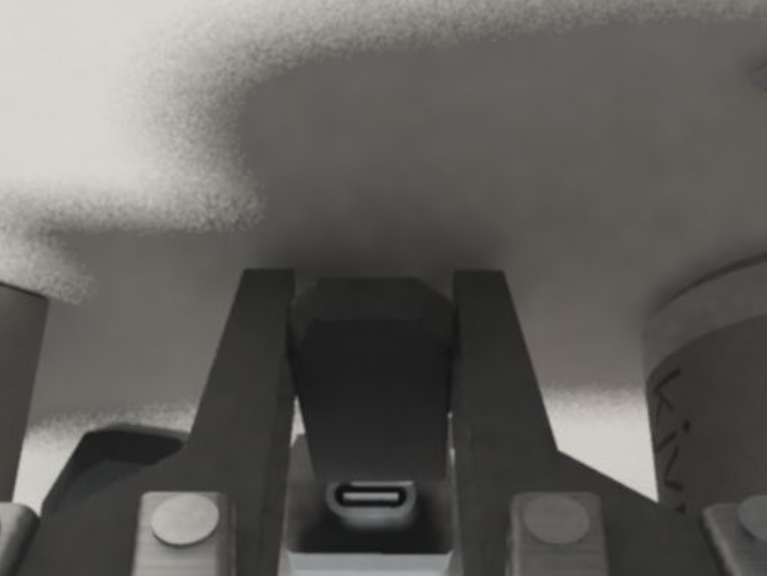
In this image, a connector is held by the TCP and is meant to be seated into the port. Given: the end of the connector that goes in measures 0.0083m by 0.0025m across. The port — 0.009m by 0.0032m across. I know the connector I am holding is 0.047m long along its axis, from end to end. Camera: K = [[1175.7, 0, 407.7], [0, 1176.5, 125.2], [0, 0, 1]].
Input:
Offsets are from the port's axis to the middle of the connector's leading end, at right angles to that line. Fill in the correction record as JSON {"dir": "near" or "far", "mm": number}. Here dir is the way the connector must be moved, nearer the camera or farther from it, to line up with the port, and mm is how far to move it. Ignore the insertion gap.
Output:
{"dir": "near", "mm": 1.0}

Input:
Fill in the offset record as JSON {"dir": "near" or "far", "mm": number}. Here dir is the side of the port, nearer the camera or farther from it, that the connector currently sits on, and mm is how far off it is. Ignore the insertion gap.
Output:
{"dir": "far", "mm": 1.0}

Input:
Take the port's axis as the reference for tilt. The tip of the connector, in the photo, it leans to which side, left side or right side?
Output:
right

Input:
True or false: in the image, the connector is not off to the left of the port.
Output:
True
